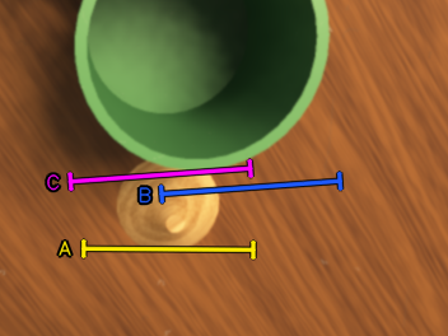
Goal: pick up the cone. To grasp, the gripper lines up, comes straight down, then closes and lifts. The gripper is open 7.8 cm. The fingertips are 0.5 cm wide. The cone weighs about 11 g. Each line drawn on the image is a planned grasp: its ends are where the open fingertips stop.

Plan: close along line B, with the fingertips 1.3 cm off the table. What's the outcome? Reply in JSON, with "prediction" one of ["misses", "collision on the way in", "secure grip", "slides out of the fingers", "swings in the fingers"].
{"prediction": "collision on the way in"}
